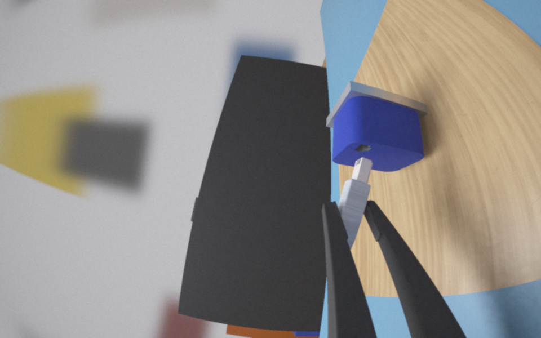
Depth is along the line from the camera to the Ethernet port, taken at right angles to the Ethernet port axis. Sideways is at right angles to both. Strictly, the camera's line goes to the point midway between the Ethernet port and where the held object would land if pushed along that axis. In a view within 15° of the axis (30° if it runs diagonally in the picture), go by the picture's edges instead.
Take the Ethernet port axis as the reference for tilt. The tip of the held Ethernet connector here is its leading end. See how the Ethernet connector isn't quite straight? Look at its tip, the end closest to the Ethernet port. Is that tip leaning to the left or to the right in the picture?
Right
